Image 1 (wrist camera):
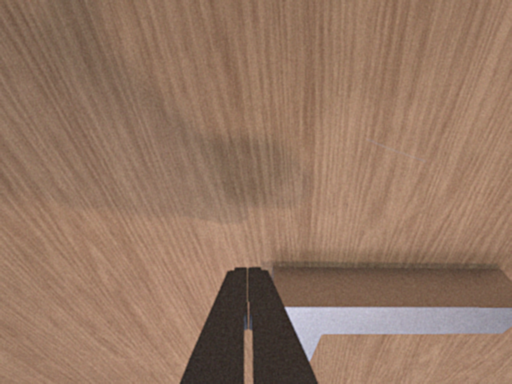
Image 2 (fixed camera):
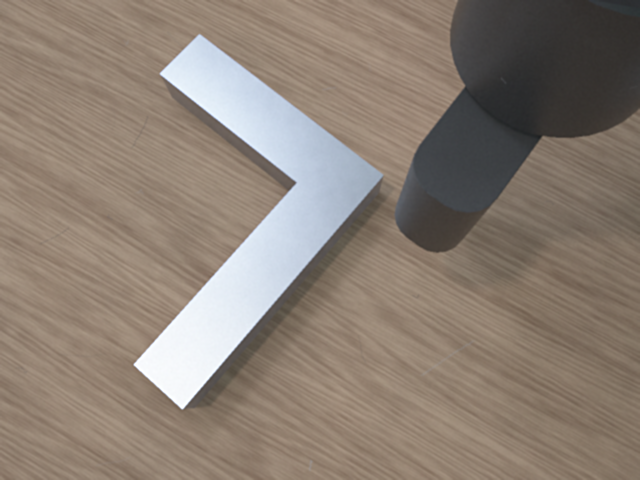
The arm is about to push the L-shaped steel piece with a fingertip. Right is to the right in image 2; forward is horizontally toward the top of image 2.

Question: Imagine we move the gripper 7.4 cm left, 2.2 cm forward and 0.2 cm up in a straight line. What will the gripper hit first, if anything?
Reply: Nothing
